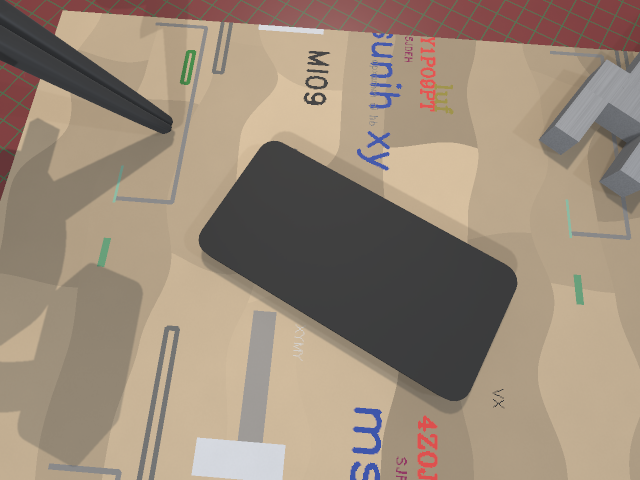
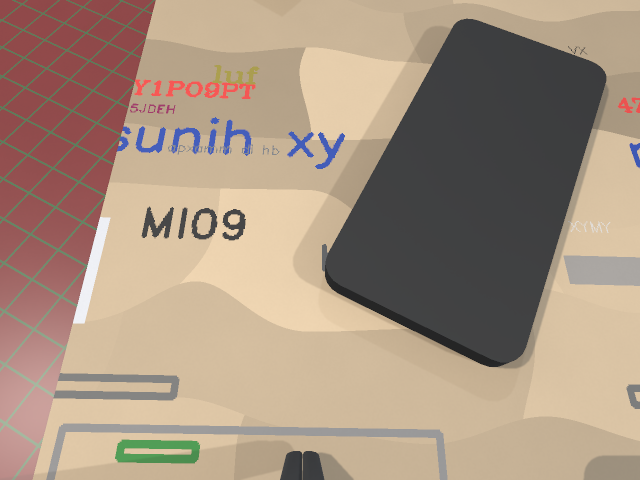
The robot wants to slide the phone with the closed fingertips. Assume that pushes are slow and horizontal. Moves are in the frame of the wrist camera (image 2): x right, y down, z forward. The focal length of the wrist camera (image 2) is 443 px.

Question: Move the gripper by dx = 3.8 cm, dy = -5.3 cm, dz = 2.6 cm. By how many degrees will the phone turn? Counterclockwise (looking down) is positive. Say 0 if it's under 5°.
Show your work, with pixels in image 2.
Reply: The push goes from (302, 459) to (411, 275).
In image 2, it goes mostly up.
The center of mass is at (479, 163).
The push's line passes through the center of mass.
Pushing up, through the center of mass, slides it with almost no turn.
Answer: 0
